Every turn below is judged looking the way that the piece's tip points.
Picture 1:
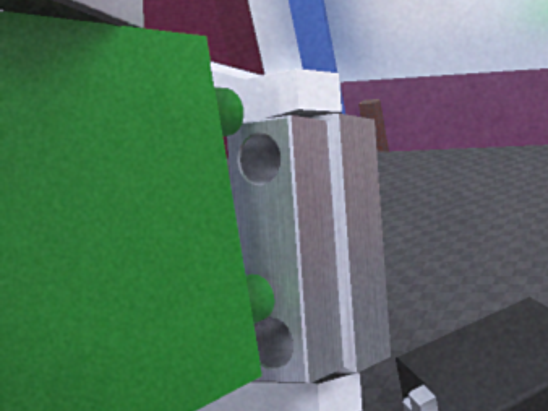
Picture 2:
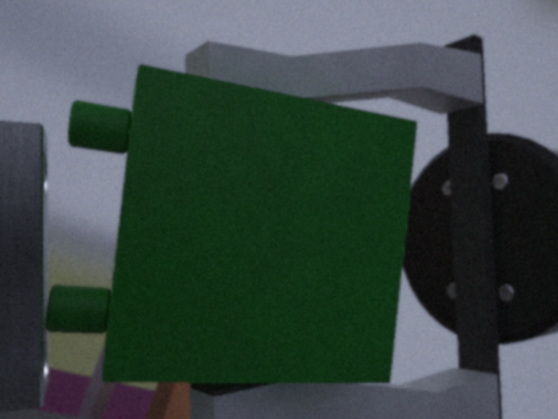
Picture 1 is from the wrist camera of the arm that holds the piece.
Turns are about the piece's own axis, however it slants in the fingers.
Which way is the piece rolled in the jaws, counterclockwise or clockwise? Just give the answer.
Counterclockwise
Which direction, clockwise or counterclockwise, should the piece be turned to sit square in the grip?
Clockwise
